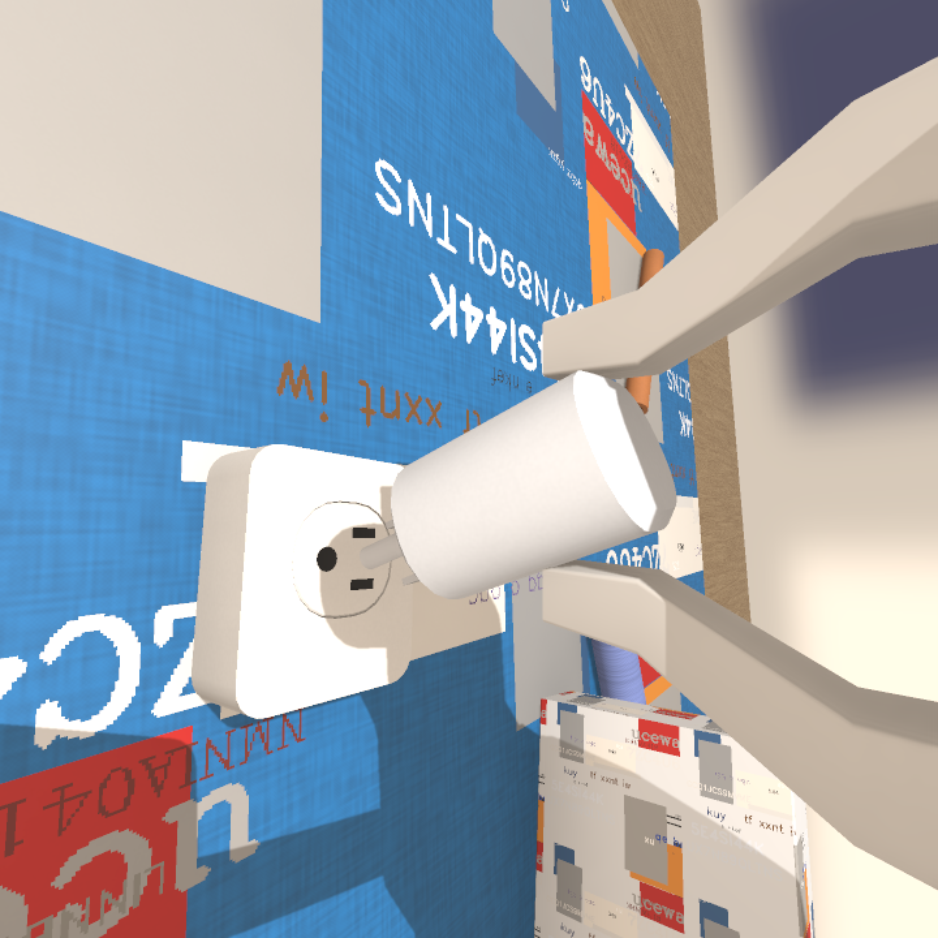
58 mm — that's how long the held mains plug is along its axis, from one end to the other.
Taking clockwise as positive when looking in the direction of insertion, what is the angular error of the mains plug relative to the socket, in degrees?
-6.8°
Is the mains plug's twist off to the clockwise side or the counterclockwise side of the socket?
counterclockwise
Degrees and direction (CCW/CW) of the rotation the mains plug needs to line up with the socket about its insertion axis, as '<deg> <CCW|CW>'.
6.8 CW
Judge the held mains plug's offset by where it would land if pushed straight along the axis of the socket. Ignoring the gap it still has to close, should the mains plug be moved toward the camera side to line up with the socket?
No
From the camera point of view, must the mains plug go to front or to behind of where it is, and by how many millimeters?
To behind, 5 mm
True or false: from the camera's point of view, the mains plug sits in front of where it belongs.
True
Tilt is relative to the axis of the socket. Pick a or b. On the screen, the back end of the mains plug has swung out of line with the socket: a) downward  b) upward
b
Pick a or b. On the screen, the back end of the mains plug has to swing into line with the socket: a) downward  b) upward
a
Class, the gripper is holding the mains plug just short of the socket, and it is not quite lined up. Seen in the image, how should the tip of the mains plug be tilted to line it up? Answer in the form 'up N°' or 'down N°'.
up 18.3°
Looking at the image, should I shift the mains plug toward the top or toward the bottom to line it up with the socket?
Shift it toward the bottom of the image.
